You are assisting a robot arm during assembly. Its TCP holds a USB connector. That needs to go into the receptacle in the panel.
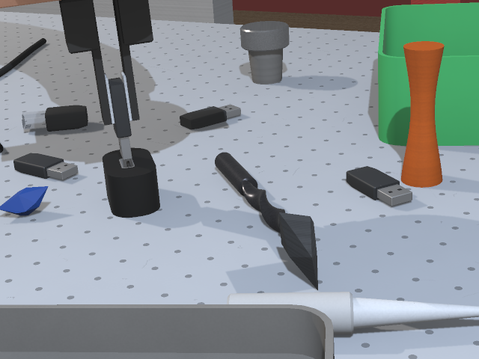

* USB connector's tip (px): x=126, y=155
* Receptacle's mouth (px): x=126, y=162
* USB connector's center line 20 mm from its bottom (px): x=120, y=117
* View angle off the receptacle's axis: 70°
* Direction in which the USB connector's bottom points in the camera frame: [0.09, 0.92, 0.37]
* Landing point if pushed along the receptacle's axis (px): x=126, y=159
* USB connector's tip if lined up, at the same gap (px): x=126, y=158
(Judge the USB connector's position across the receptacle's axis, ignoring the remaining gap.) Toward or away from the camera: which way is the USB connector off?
Away from the camera
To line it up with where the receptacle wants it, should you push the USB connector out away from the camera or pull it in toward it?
Pull in
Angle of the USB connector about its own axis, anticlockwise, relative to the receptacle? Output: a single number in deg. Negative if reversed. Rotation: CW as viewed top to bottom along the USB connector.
0
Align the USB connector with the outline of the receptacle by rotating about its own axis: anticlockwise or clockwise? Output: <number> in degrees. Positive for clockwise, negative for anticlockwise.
0
